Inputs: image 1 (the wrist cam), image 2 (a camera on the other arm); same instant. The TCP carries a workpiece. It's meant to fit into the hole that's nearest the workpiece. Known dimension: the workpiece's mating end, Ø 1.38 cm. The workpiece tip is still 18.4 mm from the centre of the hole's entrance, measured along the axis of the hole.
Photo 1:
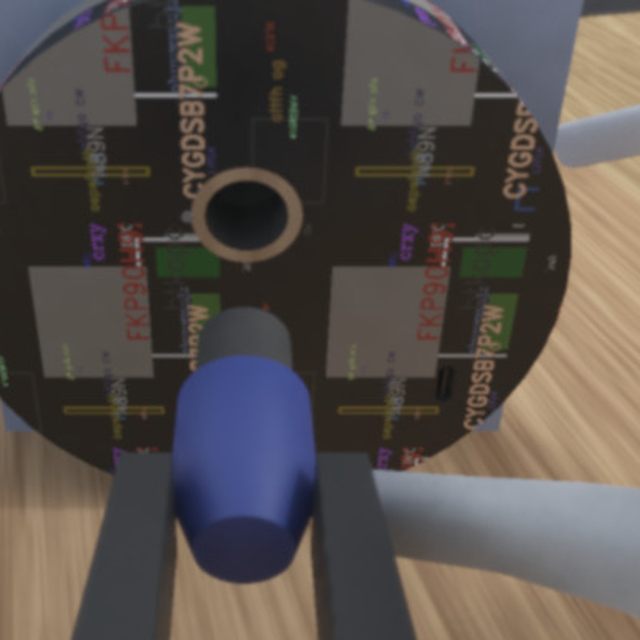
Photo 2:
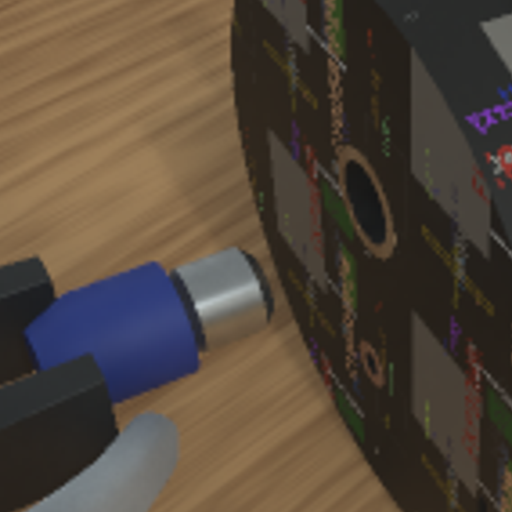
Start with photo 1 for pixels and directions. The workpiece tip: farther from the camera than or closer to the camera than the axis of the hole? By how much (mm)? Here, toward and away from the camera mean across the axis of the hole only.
Farther, 9.0 mm
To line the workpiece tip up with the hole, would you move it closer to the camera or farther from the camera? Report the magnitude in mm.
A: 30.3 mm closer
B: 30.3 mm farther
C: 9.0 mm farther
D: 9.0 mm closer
D
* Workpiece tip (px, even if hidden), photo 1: (243, 334)
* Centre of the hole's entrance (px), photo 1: (246, 216)
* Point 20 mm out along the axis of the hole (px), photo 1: (247, 293)
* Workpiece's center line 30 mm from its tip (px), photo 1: (243, 512)
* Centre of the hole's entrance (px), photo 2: (365, 202)
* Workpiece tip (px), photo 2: (260, 283)
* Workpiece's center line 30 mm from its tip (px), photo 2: (70, 356)
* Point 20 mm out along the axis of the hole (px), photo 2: (246, 246)
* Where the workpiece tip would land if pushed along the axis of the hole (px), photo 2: (365, 243)
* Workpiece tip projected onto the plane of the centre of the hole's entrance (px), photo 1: (243, 260)
